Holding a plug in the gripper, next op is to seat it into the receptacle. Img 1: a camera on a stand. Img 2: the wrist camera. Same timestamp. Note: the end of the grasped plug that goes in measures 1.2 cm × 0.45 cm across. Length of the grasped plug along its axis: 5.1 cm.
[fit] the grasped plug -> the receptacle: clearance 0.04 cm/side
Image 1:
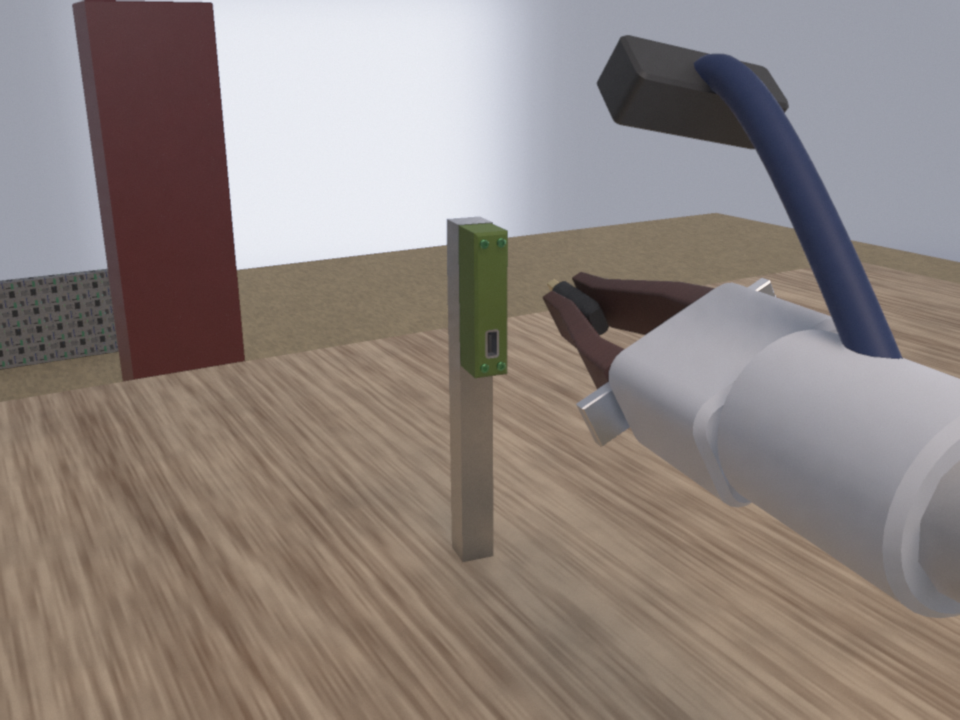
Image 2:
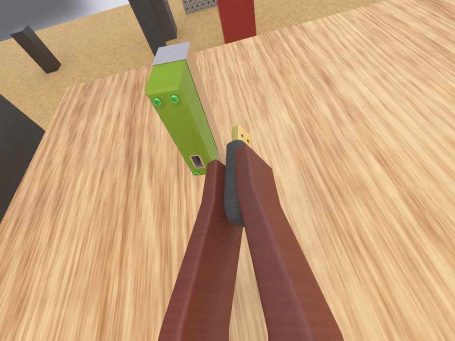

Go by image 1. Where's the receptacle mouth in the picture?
(492, 343)

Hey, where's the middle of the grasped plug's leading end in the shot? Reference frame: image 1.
(554, 290)

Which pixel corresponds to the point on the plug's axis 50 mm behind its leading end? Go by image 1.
(597, 321)

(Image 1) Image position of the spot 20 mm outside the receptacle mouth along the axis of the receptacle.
(507, 355)

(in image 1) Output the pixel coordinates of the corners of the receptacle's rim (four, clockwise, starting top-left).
(487, 332), (497, 331), (497, 355), (487, 356)

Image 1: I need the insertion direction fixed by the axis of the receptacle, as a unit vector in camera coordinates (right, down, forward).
[-0.36, -0.30, 0.89]

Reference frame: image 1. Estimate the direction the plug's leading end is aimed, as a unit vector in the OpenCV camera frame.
[-0.32, -0.35, 0.88]

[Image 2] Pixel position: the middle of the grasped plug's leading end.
(241, 131)

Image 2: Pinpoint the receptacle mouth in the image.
(197, 161)

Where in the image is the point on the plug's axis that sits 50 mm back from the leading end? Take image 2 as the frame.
(241, 219)

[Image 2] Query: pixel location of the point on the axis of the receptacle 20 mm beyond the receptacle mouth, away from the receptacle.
(194, 187)

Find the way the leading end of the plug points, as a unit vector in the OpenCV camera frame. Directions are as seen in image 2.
[0.04, -0.85, 0.52]

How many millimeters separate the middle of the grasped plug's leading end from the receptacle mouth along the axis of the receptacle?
2 mm

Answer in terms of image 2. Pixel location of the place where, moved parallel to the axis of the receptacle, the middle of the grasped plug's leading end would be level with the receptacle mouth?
(241, 129)

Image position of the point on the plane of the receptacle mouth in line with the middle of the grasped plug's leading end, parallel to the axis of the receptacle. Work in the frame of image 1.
(553, 289)

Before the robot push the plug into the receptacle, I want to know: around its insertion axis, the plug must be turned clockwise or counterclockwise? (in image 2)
Clockwise

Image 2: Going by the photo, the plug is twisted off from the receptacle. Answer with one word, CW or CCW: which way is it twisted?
CCW

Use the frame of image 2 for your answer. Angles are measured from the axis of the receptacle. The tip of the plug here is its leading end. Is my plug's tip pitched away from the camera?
No.

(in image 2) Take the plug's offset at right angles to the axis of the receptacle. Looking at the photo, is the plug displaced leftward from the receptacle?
No

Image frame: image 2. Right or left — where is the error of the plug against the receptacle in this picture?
Right

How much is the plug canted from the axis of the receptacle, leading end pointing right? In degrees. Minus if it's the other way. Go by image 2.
1

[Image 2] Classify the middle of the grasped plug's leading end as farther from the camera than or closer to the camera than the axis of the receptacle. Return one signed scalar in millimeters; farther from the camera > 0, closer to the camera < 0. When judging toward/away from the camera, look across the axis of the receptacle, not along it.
-33

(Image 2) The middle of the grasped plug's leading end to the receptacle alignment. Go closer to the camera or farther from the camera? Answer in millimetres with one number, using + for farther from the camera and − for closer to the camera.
33

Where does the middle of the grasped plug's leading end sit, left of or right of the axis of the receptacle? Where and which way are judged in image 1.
right

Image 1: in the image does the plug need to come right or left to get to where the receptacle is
left

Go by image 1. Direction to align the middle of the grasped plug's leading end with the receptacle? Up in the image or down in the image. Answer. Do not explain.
down
